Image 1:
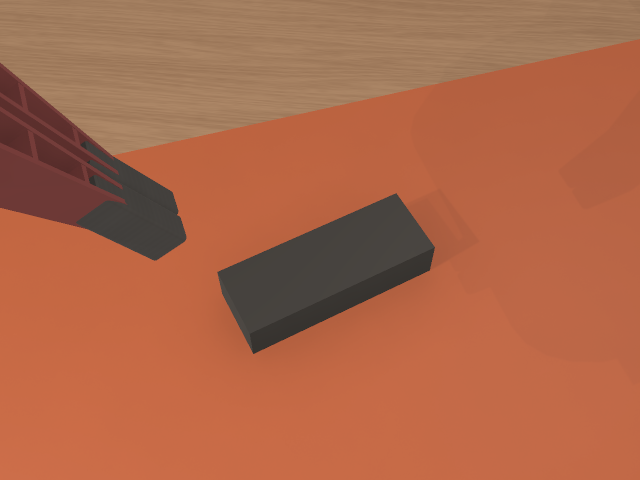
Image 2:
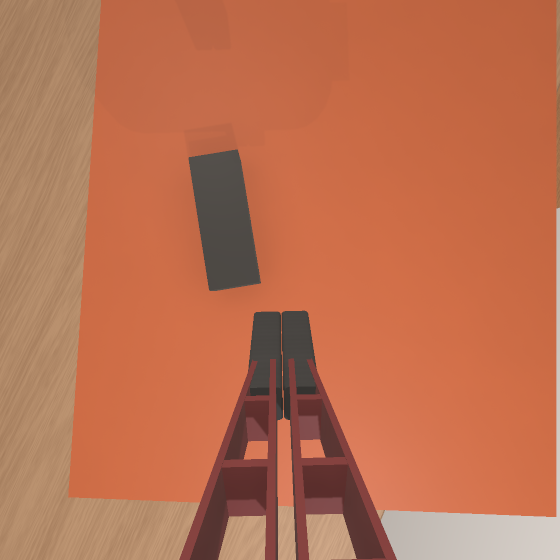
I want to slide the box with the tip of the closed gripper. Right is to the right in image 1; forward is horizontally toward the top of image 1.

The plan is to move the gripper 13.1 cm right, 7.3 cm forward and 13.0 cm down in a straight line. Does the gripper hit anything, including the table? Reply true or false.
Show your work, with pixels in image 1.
Path of the gripper's tip: (163, 225) to (491, 246)
Height above the table: 14.1 cm to 1.1 cm
Nothing is in the way.
Answer: false
